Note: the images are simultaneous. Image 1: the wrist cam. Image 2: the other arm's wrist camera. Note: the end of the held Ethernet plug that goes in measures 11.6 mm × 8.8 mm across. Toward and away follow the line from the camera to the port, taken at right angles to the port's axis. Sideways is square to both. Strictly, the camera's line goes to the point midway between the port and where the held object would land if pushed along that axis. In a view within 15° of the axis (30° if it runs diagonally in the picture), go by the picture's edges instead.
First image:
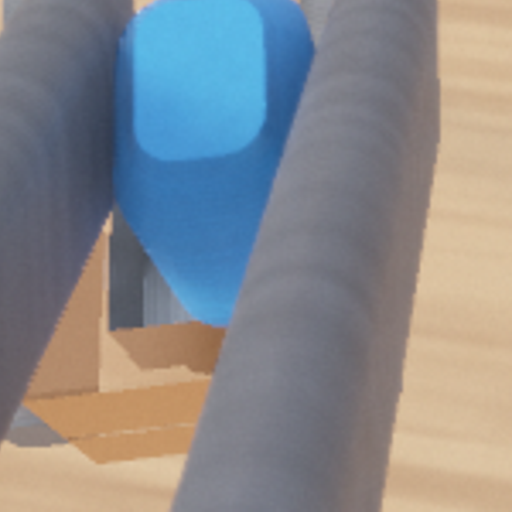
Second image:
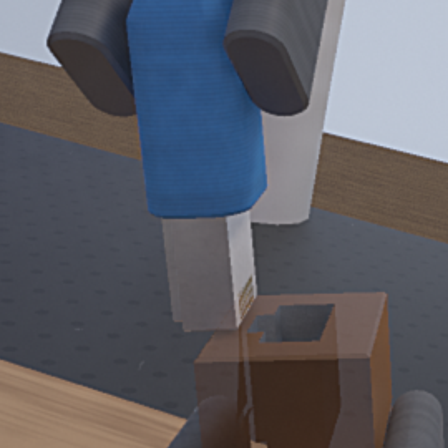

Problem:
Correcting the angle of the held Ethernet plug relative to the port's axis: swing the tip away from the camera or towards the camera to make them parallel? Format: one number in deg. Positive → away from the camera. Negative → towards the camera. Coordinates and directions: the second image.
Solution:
0
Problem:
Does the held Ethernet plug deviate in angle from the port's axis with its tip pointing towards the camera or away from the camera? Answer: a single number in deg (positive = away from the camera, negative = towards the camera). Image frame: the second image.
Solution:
0
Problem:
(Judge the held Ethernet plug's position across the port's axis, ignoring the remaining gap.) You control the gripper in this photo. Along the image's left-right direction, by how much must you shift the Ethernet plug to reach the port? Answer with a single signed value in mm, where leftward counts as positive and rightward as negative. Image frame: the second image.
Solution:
-9.4 mm
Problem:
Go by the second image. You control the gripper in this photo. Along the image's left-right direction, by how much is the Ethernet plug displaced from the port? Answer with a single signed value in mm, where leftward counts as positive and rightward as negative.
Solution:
+9.4 mm
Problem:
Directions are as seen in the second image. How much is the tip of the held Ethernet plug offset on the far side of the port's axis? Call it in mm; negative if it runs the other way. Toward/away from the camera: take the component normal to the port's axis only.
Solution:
+5.2
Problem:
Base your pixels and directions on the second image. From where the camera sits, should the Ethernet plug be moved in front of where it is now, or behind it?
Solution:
in front
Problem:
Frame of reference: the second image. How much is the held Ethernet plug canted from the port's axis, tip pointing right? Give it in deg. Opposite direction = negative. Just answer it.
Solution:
0
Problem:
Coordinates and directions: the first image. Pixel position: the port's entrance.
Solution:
[155, 244]
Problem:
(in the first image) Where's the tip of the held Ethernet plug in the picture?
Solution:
[285, 263]
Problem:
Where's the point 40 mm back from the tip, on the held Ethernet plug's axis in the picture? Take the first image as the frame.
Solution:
[209, 98]
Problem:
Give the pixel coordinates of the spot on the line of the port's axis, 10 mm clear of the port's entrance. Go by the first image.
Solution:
[132, 210]
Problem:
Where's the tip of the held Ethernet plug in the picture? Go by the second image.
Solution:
[221, 313]
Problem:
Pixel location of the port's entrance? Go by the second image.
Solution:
[298, 322]
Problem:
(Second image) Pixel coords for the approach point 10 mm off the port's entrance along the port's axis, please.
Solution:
[293, 247]
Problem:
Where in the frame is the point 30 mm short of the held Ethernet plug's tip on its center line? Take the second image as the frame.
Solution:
[199, 83]
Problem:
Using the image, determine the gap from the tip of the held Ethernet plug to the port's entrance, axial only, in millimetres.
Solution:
0.4 mm
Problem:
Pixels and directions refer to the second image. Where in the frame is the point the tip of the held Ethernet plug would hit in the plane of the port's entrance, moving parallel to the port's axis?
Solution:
[222, 316]
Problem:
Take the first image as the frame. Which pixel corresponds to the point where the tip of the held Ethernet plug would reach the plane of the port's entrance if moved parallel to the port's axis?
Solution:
[285, 264]
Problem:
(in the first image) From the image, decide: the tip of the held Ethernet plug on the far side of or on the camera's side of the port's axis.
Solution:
Camera's side
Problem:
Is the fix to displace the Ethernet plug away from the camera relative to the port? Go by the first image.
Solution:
Yes
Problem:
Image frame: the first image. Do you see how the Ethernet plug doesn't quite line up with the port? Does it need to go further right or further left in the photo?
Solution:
It needs to go further left.
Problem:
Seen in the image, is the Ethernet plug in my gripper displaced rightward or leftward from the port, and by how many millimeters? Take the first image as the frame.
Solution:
Rightward, 7.7 mm
